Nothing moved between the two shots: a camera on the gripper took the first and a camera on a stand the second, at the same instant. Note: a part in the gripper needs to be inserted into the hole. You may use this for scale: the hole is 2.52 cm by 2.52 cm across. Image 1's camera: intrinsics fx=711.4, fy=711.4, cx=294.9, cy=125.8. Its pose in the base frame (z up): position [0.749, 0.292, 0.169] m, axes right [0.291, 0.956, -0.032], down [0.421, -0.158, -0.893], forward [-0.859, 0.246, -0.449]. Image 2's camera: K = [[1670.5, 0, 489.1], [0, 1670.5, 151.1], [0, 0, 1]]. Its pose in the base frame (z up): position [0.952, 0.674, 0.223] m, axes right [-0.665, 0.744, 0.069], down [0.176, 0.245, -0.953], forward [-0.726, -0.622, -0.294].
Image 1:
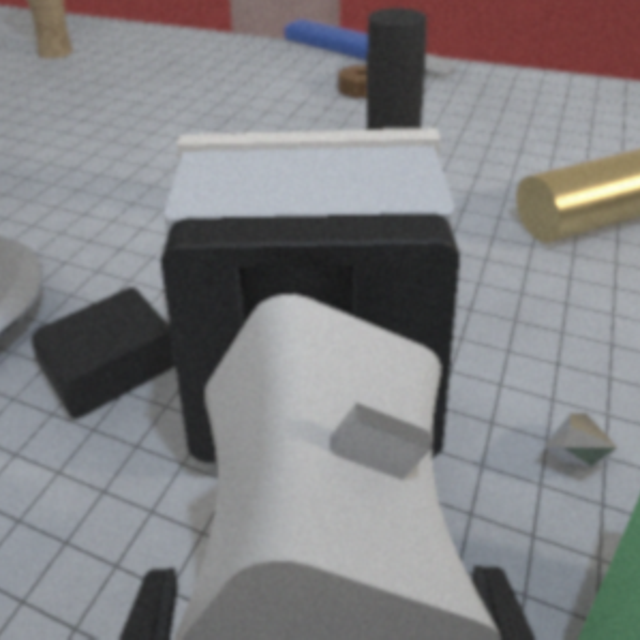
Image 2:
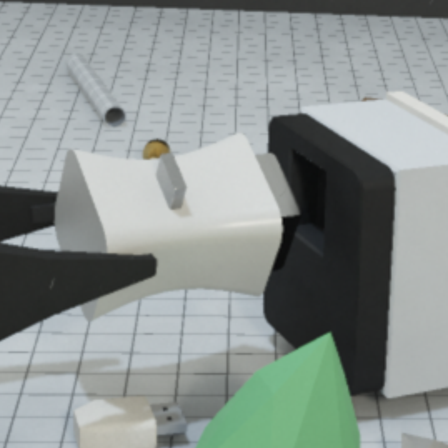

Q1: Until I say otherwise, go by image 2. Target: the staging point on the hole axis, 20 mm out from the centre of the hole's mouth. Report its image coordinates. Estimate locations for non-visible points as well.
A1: (243, 208)
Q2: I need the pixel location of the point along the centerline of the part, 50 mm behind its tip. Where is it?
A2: (113, 231)
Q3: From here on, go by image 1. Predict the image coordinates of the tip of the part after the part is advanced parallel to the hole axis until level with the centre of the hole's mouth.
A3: (319, 314)
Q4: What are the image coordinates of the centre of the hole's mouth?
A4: (297, 313)
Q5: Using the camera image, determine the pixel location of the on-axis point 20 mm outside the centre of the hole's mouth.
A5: (296, 381)
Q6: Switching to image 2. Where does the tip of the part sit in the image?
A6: (279, 211)
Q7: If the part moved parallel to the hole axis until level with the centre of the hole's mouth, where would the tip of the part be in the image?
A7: (312, 207)
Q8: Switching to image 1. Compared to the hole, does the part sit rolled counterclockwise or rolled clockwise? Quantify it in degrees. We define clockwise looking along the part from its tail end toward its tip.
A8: Clockwise, 29 degrees
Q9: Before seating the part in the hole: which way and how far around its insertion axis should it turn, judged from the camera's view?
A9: counterclockwise 29°
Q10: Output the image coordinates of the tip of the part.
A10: (320, 348)
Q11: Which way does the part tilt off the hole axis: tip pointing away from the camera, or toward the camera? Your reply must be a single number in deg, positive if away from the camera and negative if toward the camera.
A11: 0
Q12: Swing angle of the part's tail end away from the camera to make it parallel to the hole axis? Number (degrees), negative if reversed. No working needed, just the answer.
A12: 0
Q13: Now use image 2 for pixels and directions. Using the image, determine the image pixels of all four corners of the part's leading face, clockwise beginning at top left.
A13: (274, 155), (302, 213), (283, 266), (257, 208)
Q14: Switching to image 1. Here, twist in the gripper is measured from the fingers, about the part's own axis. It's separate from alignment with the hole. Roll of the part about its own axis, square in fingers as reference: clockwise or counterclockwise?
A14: Clockwise
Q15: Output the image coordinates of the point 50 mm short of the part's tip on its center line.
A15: (326, 590)
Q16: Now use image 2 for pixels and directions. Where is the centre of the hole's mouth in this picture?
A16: (305, 200)
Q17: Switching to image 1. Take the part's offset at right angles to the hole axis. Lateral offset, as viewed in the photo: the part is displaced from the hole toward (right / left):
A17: Right
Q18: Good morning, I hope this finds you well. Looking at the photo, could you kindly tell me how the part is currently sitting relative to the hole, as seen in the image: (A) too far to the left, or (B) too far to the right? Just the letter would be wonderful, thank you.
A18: B
